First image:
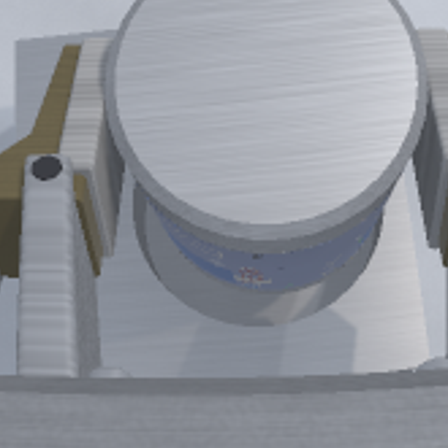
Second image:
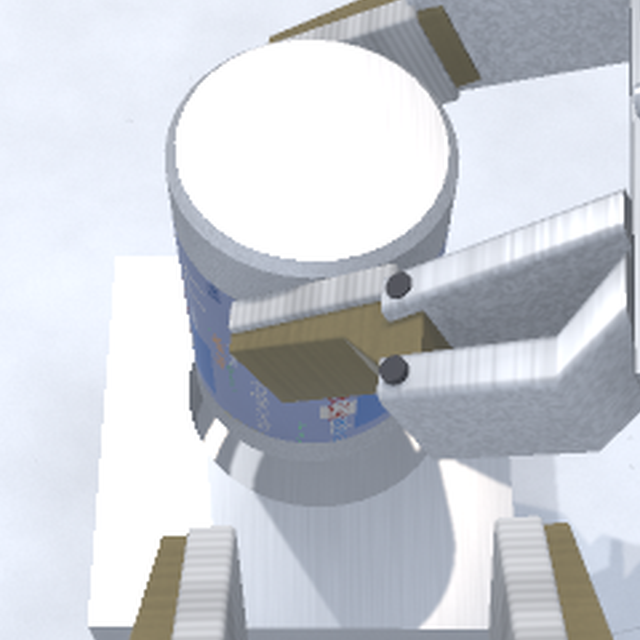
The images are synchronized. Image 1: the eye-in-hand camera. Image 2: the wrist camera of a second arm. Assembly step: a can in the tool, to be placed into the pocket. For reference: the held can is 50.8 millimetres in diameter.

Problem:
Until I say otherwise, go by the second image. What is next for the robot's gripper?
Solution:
It's lined up and straight, so guide it straight in.
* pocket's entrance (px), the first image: (258, 201)
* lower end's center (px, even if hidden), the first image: (269, 186)
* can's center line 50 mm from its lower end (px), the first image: (267, 119)
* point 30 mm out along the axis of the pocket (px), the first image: (255, 169)
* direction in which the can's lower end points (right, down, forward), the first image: [0.02, 0.36, 0.93]
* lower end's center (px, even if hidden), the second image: (309, 364)
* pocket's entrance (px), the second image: (317, 388)
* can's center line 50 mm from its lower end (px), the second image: (311, 225)
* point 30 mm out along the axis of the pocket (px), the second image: (319, 316)
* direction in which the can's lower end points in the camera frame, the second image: [-0.04, 0.36, 0.93]
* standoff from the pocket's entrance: 6.0 mm
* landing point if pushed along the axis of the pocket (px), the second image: (309, 377)
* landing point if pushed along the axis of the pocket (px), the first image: (269, 192)
